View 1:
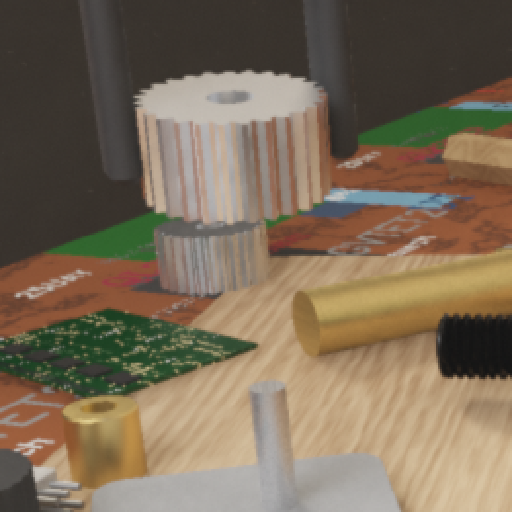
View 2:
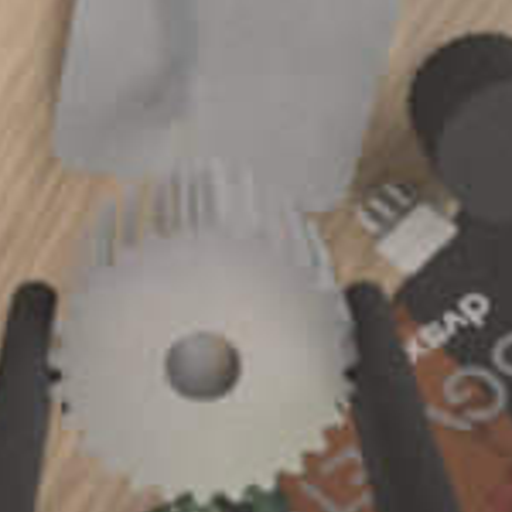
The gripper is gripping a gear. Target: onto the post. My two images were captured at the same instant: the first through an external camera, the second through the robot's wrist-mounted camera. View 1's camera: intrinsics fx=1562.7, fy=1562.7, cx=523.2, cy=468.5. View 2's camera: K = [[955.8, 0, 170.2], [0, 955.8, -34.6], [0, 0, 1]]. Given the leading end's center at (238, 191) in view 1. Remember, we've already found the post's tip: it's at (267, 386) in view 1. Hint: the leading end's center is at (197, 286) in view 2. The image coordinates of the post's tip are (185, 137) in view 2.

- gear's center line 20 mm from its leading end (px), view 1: (230, 102)
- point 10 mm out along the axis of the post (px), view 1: (262, 345)
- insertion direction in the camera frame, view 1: [0.04, 0.92, 0.38]
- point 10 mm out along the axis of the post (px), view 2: (185, 162)
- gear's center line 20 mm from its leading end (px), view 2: (202, 361)
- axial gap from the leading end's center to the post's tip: 45.3 mm
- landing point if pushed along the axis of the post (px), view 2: (191, 147)
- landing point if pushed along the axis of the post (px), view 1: (259, 385)

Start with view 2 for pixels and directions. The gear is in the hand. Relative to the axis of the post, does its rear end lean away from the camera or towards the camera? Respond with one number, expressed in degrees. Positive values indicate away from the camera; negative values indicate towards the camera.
-7

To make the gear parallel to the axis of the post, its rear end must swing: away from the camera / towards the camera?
away

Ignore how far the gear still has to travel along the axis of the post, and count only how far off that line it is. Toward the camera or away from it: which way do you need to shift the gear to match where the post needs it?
Toward

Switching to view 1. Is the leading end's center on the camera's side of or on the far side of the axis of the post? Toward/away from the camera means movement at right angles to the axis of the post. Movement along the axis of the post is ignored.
far side

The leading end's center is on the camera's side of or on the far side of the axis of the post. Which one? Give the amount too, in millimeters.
far side, 1.7 mm

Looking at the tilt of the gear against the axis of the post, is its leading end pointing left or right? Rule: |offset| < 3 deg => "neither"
neither
